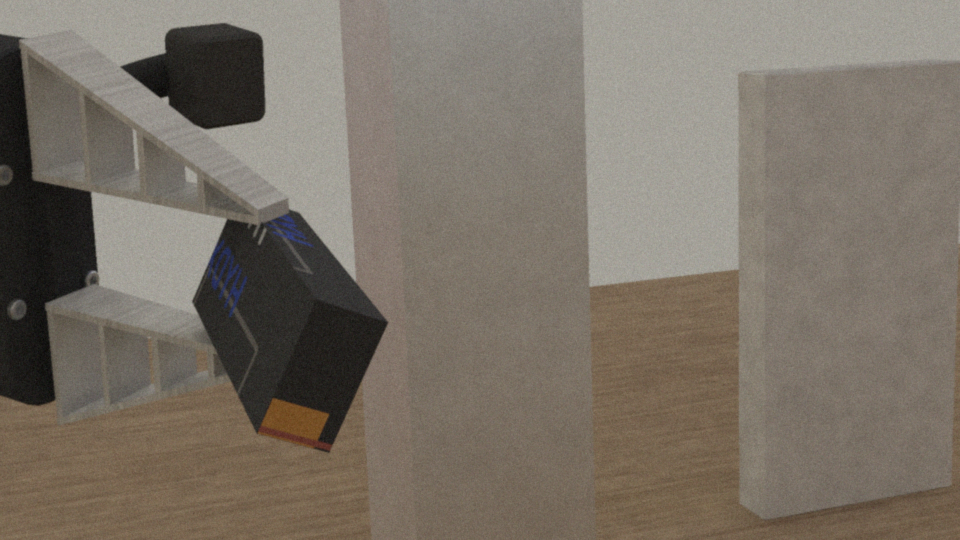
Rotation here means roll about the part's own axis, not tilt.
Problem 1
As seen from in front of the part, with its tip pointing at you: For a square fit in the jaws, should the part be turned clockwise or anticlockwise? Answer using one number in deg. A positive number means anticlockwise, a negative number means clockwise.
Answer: 25.1
